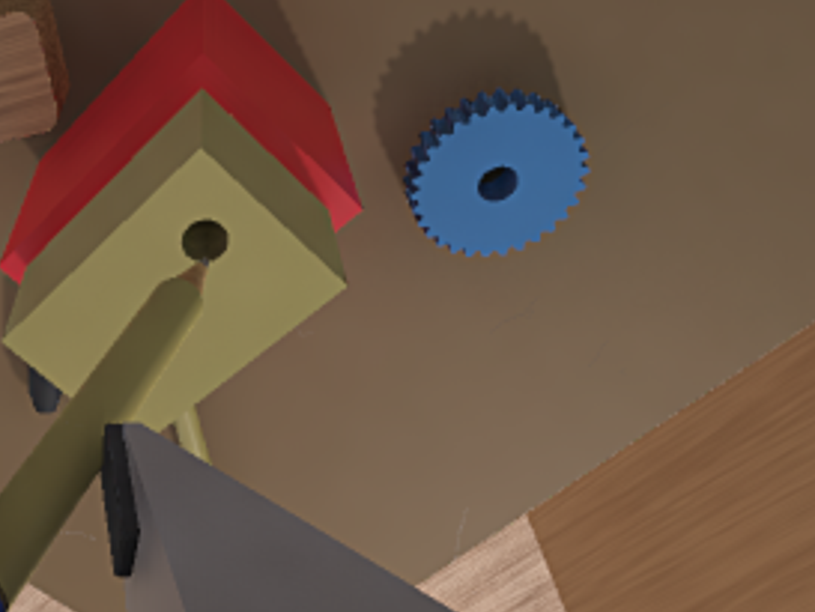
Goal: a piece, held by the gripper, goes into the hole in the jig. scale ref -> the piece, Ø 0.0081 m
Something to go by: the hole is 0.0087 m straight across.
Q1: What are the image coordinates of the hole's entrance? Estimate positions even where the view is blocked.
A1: (204, 241)
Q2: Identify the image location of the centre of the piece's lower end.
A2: (207, 259)
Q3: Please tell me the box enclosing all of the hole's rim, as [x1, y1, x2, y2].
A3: [181, 219, 228, 262]
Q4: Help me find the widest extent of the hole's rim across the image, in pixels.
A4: 48 px
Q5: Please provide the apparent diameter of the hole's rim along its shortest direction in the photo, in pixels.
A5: 42 px
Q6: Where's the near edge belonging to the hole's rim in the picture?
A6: (205, 219)
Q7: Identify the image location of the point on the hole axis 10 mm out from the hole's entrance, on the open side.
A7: (204, 264)
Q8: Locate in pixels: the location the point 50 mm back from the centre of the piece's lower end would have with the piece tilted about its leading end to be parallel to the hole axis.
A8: (206, 430)
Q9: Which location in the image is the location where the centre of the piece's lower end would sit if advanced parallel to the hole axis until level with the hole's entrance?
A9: (207, 211)
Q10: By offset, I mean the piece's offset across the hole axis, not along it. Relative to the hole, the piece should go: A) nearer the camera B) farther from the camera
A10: B
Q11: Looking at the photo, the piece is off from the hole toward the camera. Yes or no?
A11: Yes
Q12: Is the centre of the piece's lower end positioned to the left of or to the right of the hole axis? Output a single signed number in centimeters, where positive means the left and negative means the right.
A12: -0.04
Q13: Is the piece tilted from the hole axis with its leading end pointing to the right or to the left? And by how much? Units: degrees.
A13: right, 16°
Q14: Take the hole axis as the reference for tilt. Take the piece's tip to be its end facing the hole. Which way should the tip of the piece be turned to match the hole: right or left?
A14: Left
